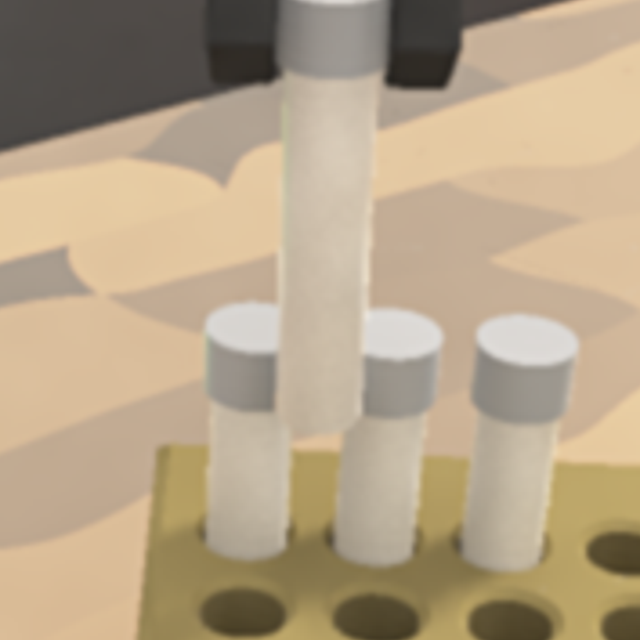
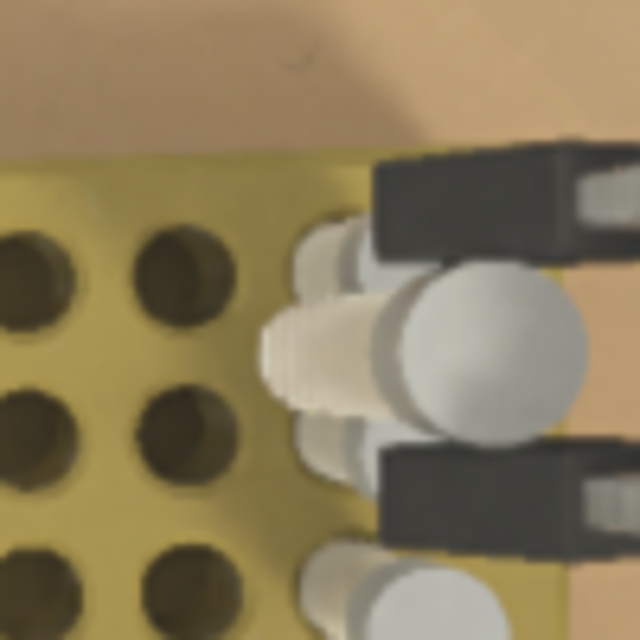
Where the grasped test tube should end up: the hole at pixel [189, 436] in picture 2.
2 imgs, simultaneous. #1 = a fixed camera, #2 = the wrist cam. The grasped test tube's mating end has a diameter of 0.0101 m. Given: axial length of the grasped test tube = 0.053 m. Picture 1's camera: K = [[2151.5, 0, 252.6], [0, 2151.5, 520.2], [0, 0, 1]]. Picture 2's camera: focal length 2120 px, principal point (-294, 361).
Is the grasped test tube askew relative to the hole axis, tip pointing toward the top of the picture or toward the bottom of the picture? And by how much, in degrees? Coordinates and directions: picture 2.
down, 1°
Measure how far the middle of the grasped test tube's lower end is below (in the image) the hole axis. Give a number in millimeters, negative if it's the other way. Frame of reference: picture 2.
-8.6
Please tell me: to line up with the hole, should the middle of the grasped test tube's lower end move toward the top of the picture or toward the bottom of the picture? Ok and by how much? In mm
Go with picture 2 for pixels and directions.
down, 8.6 mm
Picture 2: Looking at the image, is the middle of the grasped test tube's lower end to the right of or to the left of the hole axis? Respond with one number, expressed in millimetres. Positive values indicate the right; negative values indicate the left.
+7.3
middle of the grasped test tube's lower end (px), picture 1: (318, 415)
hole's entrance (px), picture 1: (377, 612)
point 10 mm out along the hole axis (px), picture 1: (383, 544)
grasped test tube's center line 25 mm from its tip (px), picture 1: (325, 222)
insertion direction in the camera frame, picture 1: [-0.04, 0.83, 0.56]
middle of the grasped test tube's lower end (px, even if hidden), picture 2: (313, 356)
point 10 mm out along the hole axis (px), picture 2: (206, 442)
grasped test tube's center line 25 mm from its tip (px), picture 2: (385, 354)
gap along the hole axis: 22.8 mm
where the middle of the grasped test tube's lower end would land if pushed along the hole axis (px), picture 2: (263, 351)
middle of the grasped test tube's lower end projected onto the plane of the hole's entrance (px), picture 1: (307, 572)
